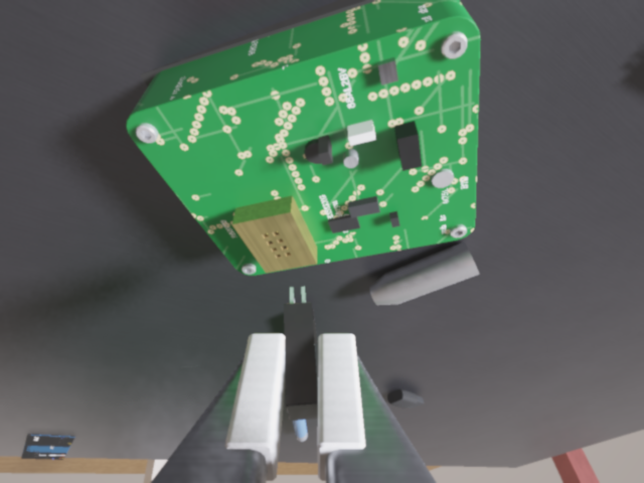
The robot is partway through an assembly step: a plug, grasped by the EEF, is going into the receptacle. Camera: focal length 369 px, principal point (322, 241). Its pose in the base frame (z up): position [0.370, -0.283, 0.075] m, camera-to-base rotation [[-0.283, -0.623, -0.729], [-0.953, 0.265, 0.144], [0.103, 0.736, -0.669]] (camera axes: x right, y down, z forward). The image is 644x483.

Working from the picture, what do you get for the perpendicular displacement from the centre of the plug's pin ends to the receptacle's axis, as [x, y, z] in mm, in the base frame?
[10.0, 4.2, -0.5]
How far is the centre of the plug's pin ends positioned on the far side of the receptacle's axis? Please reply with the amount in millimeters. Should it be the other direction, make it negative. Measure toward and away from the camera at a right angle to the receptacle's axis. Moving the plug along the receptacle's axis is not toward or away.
7.5
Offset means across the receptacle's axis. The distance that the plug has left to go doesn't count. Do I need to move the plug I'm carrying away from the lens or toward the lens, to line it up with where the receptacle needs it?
I need to move it toward the lens.
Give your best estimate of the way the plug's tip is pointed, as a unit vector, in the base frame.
[0.06, -0.04, -1.00]
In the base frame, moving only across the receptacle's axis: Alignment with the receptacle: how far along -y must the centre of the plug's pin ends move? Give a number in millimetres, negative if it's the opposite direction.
-4.2
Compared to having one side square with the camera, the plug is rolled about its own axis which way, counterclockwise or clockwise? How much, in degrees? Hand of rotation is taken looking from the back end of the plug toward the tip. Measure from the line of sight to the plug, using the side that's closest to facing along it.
counterclockwise, 1°
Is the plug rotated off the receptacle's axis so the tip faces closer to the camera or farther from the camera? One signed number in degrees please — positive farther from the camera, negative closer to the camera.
-1
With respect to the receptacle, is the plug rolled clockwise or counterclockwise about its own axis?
clockwise
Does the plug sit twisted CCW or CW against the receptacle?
It sits twisted 16° CW.
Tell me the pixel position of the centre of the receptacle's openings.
(277, 245)
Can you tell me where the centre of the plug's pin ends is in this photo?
(298, 296)
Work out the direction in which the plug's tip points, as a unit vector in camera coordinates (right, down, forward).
[-0.08, -0.78, 0.62]
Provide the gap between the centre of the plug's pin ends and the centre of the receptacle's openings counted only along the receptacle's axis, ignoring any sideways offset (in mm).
13.8 mm
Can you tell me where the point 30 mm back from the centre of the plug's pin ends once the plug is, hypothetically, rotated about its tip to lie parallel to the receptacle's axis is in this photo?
(292, 395)
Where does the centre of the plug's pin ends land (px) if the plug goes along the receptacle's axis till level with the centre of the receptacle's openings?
(300, 261)
